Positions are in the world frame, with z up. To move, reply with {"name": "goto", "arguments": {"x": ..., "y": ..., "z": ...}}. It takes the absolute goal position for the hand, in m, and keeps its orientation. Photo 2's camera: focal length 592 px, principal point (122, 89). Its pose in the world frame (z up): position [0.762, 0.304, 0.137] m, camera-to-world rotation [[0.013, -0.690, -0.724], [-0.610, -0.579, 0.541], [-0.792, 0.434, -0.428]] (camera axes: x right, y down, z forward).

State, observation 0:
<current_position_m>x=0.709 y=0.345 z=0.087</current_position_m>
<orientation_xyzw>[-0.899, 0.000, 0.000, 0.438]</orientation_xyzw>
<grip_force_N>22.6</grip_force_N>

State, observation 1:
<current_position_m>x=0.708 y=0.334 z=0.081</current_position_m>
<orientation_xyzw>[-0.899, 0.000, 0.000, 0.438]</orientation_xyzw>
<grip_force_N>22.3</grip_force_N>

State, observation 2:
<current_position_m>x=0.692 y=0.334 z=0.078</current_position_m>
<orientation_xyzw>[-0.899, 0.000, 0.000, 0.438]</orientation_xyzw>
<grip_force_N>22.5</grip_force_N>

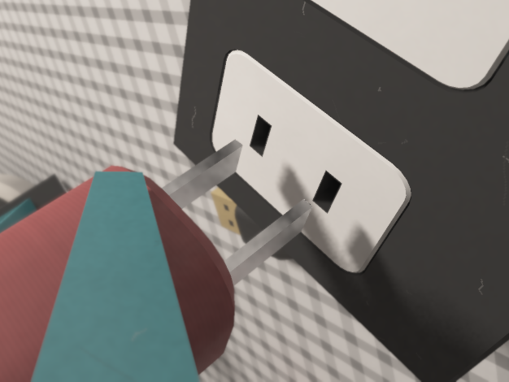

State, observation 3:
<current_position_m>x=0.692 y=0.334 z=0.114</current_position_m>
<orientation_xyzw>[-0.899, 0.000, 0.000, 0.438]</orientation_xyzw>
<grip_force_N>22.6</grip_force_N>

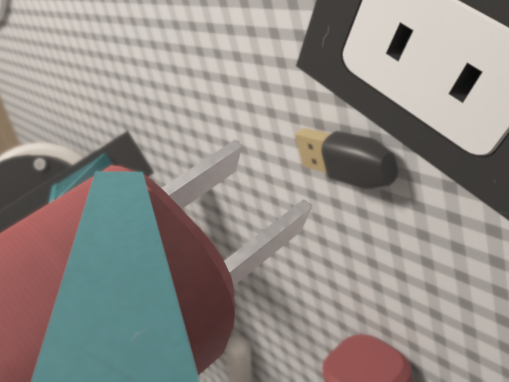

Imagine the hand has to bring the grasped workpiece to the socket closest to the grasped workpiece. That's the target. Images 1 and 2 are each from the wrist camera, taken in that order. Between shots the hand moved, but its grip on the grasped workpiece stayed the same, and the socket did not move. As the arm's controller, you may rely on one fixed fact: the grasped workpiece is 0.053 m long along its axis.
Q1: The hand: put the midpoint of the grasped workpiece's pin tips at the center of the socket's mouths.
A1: {"name": "goto", "arguments": {"x": 0.692, "y": 0.335, "z": 0.073}}
